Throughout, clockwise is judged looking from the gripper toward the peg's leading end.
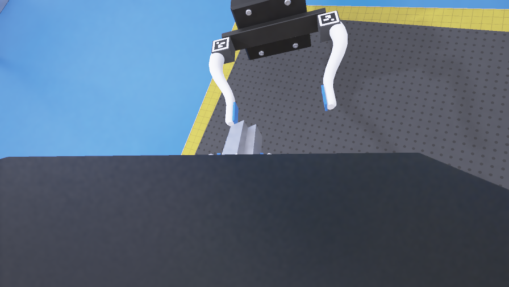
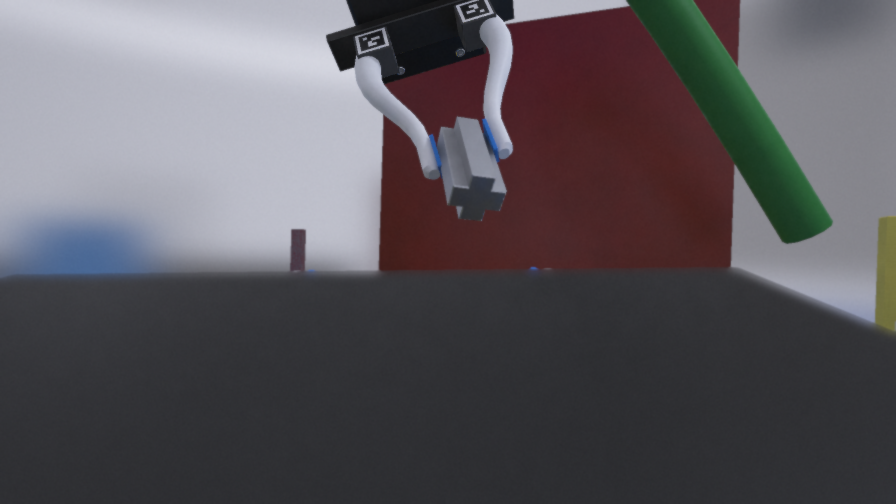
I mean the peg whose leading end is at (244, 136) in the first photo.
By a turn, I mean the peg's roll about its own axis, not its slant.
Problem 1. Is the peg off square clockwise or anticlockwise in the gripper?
anticlockwise
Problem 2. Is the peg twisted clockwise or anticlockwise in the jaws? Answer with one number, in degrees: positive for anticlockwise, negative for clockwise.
26
